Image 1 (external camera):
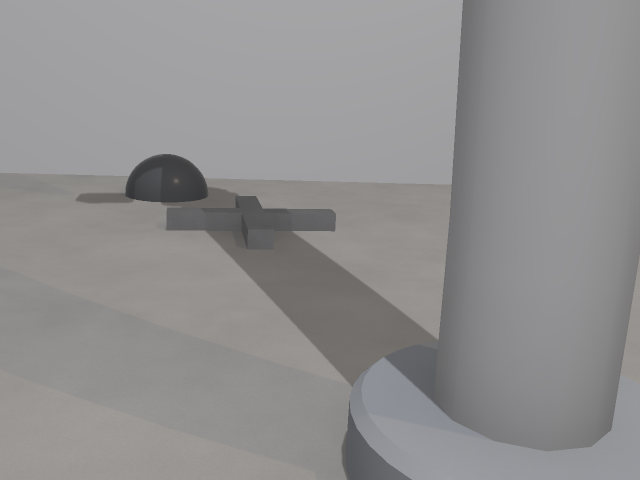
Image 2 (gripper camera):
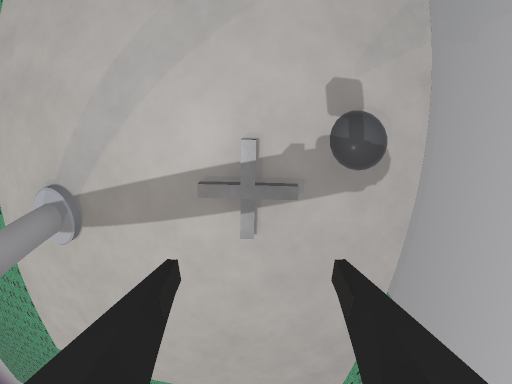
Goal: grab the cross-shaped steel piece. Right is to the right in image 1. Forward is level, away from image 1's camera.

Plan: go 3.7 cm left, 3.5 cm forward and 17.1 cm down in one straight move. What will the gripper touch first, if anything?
Nothing
